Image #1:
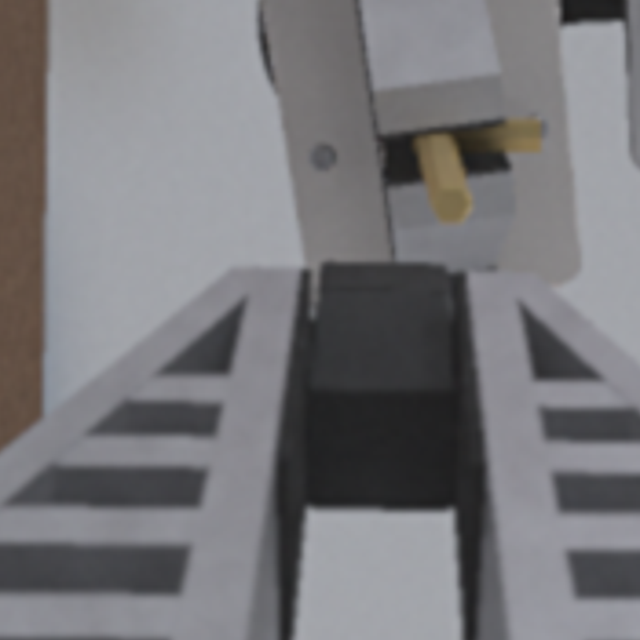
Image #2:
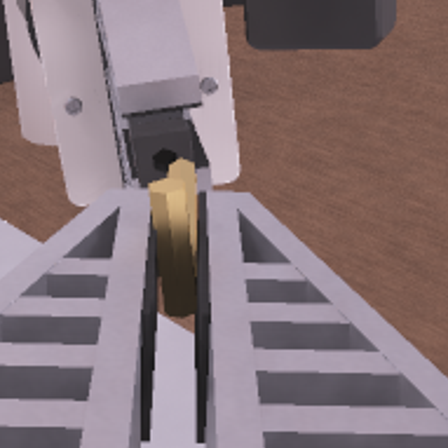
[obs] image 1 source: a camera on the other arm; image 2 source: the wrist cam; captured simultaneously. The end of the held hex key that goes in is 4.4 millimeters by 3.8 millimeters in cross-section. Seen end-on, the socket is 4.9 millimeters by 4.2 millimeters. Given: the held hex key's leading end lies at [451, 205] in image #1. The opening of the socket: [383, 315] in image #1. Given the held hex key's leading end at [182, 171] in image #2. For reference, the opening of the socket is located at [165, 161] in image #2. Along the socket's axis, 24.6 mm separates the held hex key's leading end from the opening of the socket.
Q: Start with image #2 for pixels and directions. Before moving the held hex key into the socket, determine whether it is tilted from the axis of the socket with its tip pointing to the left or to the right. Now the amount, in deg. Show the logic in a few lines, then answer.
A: Tip at [182, 171]
30 mm back along its center line: [180, 261]
If it were straight, that would be at [210, 253]
The difference has a component of 31.0 px to the left
At about 8.23 px/mm, that's 31.0 / 8.23 = 3.8 mm
Its back end leans asin(3.8 / 30) = 7° that way, so its tip points to the right
Final answer: Right, 7°

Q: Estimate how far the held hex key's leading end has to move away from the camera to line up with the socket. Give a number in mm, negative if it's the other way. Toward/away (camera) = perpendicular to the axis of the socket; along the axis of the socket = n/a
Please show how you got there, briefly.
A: Image #2: tip at [182, 171], socket at [165, 161]
Image #1: tip at [451, 205], socket at [383, 315]
Let g be the gap along the axis, d the offset away from image #2's camera, and s the offset to the right in image #2
s ≈ 2.1 mm
In image #2 it looks 2.1 mm out along the axis: 0.33 g + 0.94 d - 0.02 s = 2.1
In image #1 it looks 11.1 mm out along the axis: 0.41 g + 0.15 d + 0.9 s = 11.1
Solving: g = 24.8 mm, d = -6.4 mm
Final answer: 6.4

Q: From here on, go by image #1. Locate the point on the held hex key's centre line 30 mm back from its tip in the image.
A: [436, 147]

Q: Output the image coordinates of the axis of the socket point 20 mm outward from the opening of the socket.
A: [384, 230]

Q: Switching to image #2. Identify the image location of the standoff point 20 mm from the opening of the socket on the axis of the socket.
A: [177, 202]

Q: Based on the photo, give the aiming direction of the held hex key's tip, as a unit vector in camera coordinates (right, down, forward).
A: [-0.02, -0.47, 0.88]

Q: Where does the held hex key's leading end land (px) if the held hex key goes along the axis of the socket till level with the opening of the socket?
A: [166, 123]

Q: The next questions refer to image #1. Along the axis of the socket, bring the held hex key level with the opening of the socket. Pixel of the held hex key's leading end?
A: [461, 305]

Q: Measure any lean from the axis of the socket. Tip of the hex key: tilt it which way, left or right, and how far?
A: 2° to the left
